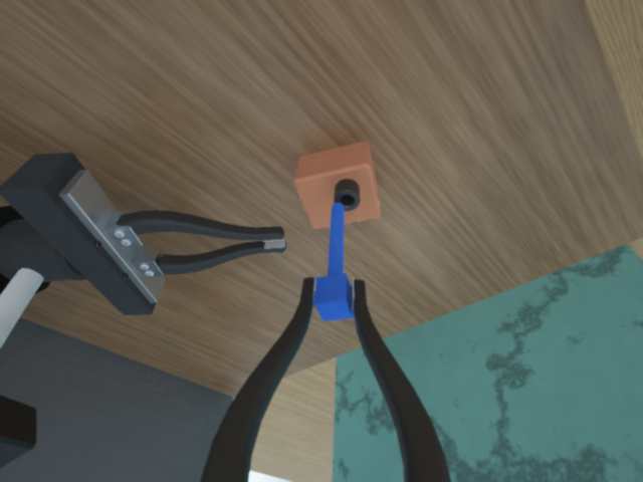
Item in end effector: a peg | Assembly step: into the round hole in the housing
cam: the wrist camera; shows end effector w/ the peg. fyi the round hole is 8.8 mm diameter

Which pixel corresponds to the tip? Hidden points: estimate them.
(337, 208)
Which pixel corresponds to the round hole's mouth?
(346, 201)
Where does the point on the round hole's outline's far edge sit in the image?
(346, 206)
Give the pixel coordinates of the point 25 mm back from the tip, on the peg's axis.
(336, 233)
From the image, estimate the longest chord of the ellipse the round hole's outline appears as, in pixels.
14
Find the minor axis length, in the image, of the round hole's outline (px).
11
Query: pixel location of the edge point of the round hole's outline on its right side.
(353, 201)
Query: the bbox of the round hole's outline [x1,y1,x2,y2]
[340, 195, 353, 206]
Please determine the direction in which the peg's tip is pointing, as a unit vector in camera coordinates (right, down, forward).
[0.06, -0.68, 0.73]
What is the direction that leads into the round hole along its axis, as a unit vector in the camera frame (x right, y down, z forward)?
[0.06, -0.69, 0.72]
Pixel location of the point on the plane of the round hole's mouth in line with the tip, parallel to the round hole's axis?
(337, 207)
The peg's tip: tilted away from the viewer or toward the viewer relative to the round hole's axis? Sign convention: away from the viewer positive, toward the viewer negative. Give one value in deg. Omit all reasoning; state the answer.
+1
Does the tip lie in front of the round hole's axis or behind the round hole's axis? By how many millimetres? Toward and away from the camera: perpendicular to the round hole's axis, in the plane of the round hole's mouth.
6 mm behind
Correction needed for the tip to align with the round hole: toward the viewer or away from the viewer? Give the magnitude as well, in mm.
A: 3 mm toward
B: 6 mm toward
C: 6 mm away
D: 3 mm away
B
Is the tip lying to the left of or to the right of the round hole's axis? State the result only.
Left
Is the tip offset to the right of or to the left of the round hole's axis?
Left
